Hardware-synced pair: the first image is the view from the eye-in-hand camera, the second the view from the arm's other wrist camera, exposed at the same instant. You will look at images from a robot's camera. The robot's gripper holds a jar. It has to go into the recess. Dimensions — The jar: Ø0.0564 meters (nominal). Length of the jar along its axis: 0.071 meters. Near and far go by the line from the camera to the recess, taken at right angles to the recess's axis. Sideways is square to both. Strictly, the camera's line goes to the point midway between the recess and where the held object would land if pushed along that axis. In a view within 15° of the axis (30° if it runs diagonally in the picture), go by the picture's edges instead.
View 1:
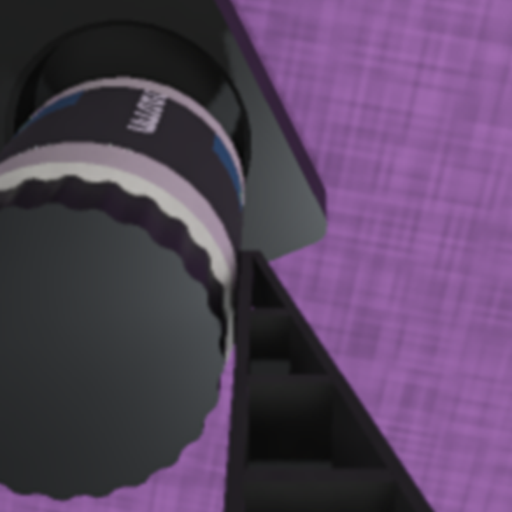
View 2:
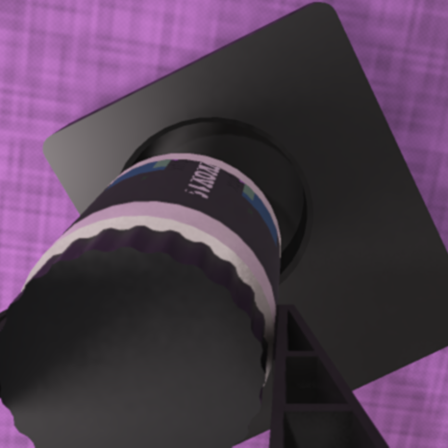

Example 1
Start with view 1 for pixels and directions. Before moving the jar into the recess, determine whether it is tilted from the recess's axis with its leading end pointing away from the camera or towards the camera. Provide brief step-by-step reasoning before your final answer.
If it were straight, the jar would be seen about 26° from end-on
It's seen about 24° from end-on
Its rear end leans 26 - 24 = 2° towards the camera, so its leading end points away from the camera
Final answer: Away
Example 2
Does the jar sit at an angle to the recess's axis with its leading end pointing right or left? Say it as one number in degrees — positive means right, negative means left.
-2
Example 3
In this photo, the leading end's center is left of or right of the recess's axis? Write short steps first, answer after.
Leading end at (126, 189), recess at (127, 142)
Gap along the axis ≈ 29.5 mm
Pushed straight in, it lands at (149, 146)
Its miss has a component of 21.4 px right
Scale that way ≈ 3.68 px/mm
Offset = 21.4 / 3.68 = 5.8 mm
Final answer: Right
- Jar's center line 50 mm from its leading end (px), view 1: (83, 294)
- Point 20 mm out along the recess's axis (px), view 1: (110, 170)
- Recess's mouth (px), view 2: (213, 216)
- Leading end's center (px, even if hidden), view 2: (186, 243)
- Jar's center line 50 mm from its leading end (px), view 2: (151, 323)
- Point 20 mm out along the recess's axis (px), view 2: (209, 235)
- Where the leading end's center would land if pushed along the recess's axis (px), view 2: (195, 213)
